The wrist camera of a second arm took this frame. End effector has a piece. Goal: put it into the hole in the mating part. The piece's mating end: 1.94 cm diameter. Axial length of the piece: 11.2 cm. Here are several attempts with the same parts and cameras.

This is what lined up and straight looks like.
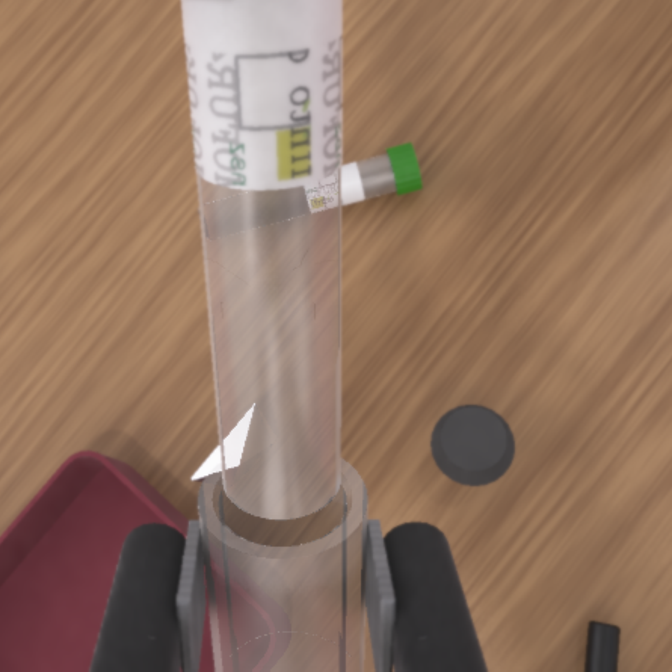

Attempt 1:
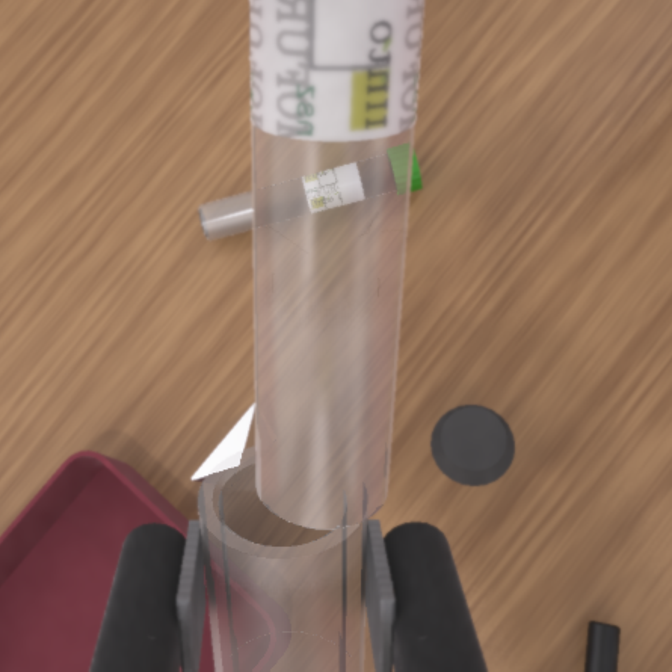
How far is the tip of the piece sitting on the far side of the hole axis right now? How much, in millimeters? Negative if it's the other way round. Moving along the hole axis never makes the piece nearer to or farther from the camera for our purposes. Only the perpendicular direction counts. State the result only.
-11.5
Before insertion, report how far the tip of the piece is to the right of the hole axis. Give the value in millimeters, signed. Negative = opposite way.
6.2
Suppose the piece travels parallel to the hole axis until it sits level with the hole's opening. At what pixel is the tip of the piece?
(322, 545)

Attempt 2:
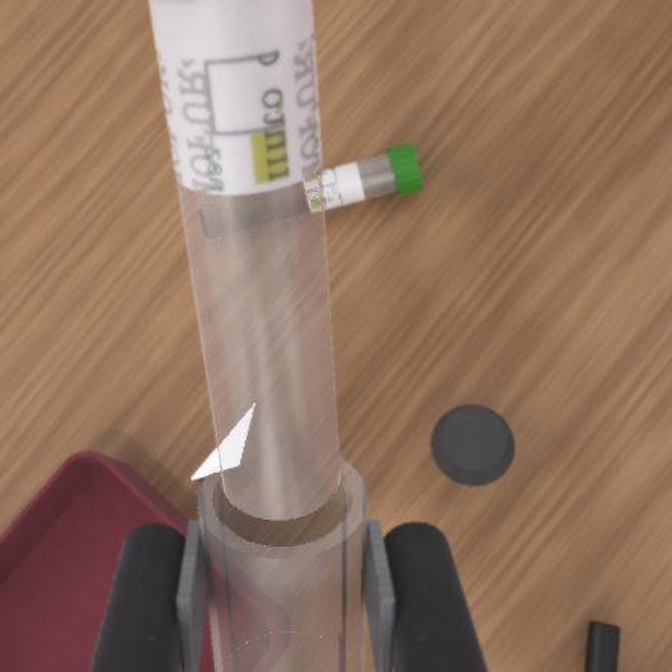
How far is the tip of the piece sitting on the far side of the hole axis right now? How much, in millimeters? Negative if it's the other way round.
-0.1
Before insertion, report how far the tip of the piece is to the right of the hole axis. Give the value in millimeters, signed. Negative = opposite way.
0.0
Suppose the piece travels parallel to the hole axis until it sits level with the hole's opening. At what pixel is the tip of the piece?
(282, 496)

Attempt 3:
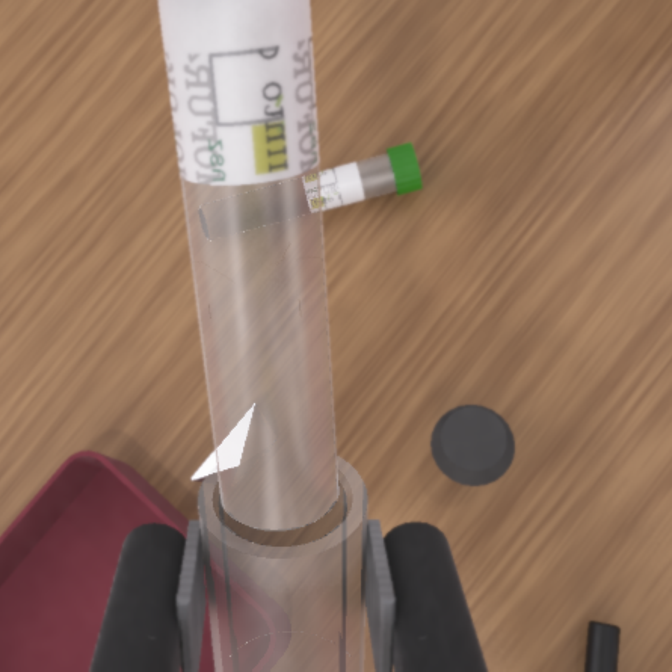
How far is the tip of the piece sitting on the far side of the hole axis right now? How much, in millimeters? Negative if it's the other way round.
-1.8
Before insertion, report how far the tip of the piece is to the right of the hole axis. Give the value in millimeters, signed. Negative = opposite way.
-0.4
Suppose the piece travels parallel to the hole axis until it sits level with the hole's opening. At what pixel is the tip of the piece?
(280, 503)
